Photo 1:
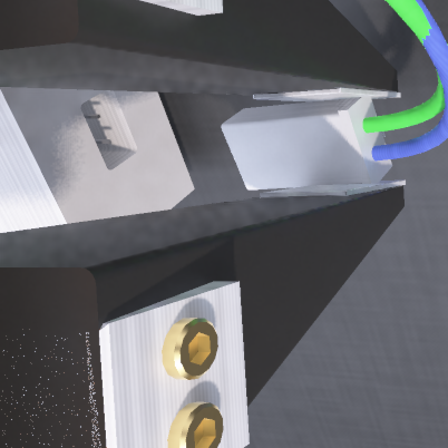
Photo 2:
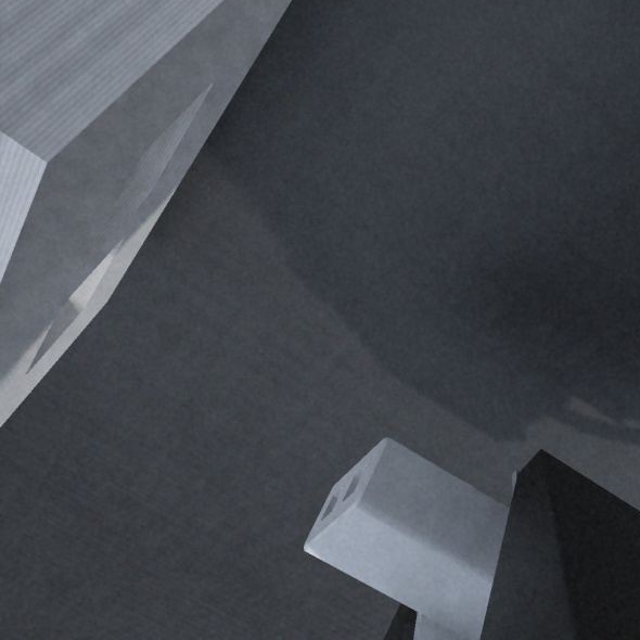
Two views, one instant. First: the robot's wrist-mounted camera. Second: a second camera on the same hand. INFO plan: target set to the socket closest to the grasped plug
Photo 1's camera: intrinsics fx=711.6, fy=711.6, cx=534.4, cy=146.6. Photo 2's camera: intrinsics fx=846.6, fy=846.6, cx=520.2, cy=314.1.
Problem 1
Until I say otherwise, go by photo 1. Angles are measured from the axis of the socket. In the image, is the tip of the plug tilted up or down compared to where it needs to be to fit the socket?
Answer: down
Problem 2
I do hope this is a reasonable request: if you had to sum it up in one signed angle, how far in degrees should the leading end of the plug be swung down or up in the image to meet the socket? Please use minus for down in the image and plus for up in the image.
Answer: +5°
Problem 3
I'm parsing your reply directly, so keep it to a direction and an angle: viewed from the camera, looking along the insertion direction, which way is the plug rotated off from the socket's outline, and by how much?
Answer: clockwise 2°
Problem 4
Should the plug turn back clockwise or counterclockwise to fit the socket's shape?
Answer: counterclockwise
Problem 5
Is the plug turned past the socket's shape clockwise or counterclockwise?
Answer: clockwise
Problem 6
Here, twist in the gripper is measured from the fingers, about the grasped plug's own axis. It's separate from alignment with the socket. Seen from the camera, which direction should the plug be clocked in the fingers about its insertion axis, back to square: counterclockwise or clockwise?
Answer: clockwise
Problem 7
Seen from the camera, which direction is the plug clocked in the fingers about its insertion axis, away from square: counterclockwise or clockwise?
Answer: counterclockwise
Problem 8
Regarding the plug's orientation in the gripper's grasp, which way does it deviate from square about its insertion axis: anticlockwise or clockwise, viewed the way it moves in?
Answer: Anticlockwise
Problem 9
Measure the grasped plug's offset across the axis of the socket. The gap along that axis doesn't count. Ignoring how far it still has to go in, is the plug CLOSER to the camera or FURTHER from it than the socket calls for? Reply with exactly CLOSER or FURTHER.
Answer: FURTHER
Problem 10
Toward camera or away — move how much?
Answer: 2.8 mm toward the camera.
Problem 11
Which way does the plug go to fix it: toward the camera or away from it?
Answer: Toward the camera, 2.8 mm.
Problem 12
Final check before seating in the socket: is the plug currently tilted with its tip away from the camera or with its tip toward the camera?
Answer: It is tilted with its tip 3° away from the camera.
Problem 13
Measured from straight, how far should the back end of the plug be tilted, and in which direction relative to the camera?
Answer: 3°, away from the camera
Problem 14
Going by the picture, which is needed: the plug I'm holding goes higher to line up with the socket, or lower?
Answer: higher
